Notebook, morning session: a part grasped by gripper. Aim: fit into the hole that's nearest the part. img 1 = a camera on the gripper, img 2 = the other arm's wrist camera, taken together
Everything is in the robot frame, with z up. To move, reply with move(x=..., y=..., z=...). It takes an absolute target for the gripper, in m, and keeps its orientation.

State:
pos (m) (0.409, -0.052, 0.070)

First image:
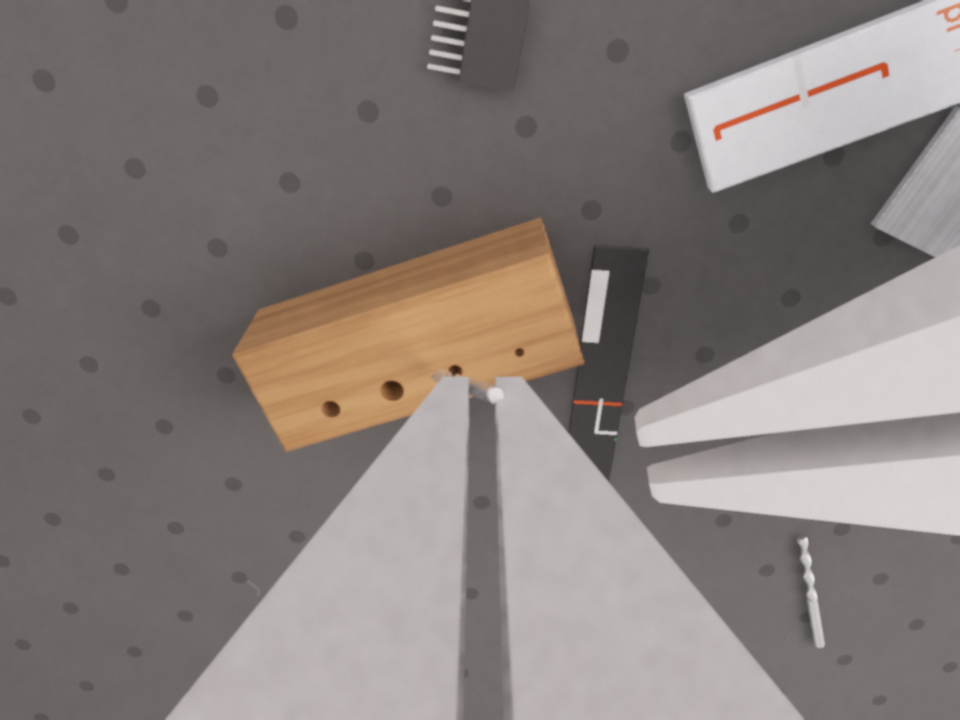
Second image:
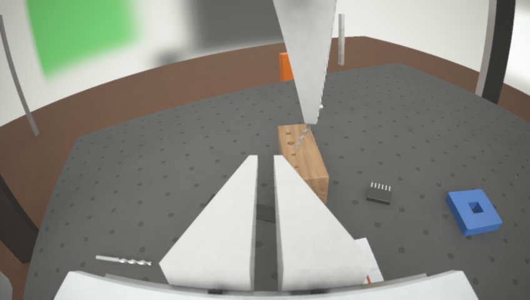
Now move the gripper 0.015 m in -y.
move(x=0.409, y=-0.067, z=0.070)
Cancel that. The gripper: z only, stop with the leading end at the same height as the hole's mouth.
move(x=0.409, y=-0.052, z=0.066)
